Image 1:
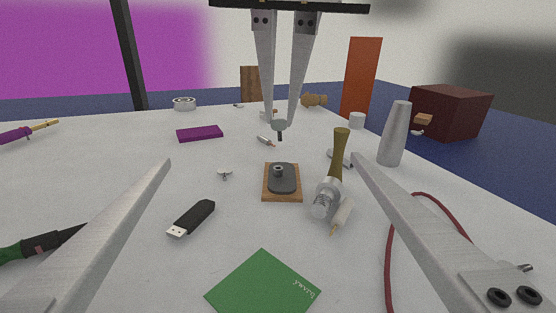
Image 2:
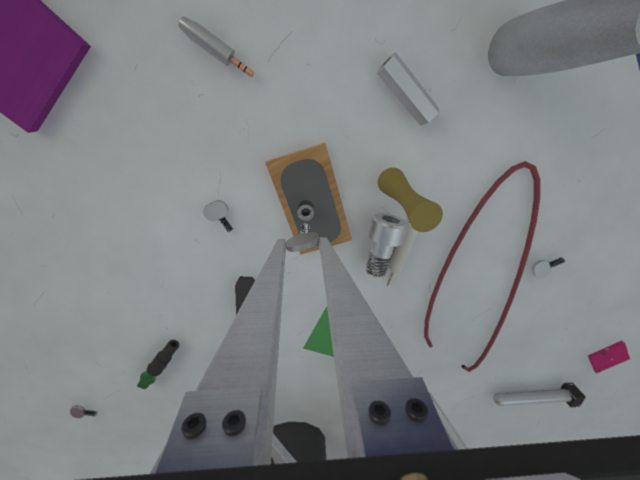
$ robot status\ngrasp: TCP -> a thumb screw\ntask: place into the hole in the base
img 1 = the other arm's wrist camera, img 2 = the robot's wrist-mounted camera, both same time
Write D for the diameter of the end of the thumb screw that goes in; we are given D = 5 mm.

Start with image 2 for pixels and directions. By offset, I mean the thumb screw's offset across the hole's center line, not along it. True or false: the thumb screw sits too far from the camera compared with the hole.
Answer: False
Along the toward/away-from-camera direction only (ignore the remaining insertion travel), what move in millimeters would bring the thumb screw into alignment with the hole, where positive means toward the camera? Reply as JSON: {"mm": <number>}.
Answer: {"mm": -3.4}
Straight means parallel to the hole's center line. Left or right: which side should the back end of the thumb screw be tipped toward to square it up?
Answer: Right
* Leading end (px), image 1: [280, 140]
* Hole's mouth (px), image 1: [278, 167]
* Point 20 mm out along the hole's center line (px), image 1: [278, 150]
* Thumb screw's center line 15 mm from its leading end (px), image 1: [279, 127]
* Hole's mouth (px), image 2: [305, 212]
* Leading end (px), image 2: [305, 227]
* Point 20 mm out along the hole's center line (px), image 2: [305, 225]
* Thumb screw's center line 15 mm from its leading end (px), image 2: [302, 239]
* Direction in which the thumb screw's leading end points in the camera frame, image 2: [0.05, -0.46, 0.89]
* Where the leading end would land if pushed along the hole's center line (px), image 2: [305, 207]
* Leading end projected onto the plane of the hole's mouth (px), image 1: [279, 166]
